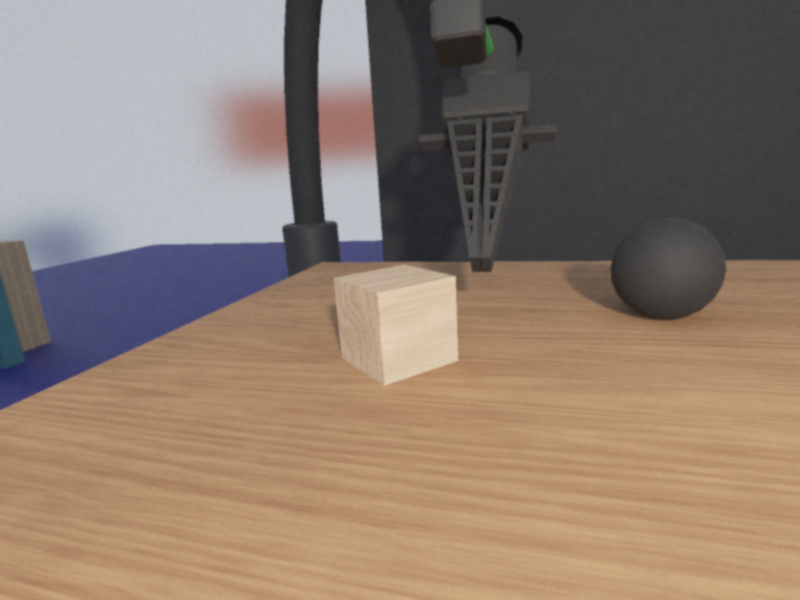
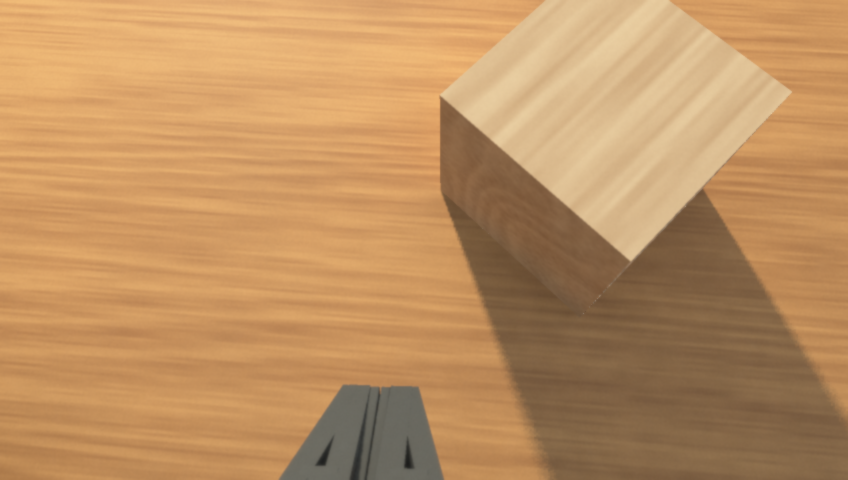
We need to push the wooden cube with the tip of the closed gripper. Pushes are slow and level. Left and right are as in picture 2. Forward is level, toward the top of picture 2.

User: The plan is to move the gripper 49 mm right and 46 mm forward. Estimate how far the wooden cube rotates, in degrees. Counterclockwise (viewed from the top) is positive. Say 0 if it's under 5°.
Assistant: 34
